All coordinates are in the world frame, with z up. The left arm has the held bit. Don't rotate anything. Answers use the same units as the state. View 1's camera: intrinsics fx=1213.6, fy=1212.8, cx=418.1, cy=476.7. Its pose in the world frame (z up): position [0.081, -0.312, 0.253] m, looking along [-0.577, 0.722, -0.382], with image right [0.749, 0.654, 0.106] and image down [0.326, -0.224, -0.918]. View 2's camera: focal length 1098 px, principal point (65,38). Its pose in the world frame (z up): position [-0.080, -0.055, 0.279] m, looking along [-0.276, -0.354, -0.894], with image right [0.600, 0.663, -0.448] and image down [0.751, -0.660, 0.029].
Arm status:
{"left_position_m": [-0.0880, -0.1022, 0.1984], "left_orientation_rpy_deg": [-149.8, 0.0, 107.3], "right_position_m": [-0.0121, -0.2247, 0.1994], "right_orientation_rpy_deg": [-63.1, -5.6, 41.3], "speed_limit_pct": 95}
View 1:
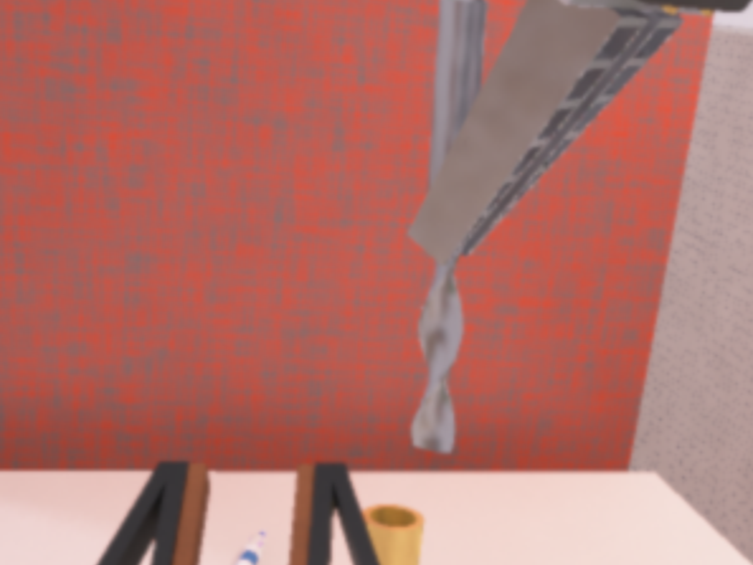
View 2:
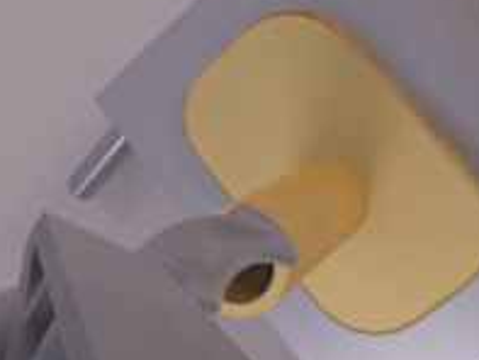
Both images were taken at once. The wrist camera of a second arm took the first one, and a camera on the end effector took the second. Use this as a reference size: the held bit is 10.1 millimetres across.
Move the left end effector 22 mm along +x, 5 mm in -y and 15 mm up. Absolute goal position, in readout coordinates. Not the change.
[-0.0660, -0.1072, 0.2134]
